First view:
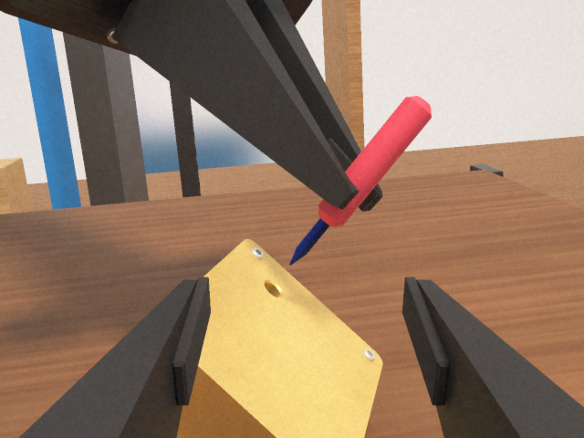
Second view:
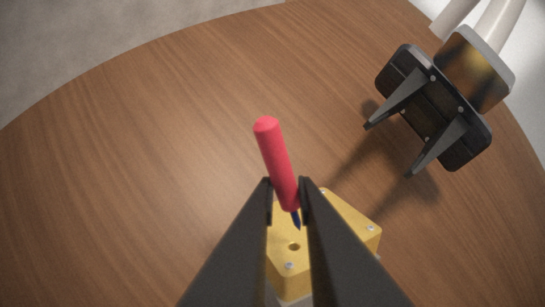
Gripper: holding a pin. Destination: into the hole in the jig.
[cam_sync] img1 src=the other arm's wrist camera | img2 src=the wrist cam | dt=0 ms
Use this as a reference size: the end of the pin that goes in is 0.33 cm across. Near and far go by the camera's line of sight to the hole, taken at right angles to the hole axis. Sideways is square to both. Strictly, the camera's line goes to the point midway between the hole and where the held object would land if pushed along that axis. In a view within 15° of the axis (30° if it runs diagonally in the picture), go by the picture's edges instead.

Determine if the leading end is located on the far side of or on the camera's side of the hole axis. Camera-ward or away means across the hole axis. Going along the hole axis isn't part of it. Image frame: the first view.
camera's side
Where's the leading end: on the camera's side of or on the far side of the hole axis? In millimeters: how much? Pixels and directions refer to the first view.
camera's side, 2.1 mm
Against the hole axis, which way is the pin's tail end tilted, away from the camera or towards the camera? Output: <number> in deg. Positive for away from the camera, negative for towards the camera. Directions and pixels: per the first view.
16.6
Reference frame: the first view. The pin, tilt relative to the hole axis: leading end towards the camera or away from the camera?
towards
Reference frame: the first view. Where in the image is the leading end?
[289, 264]
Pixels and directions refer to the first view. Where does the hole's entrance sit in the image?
[273, 288]
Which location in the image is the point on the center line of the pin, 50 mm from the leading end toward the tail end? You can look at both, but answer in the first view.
[410, 116]
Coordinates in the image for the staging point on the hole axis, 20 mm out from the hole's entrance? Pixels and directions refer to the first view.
[318, 240]
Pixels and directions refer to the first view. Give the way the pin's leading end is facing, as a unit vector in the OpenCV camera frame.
[-0.63, 0.77, 0.11]
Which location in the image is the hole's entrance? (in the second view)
[294, 246]
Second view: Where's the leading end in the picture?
[299, 230]
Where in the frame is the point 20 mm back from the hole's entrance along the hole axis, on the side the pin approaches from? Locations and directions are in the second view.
[294, 212]
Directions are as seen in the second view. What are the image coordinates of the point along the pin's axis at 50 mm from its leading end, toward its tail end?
[267, 132]
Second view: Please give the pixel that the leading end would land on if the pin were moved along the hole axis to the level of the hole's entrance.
[299, 246]
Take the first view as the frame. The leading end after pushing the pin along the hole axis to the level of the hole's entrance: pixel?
[267, 288]
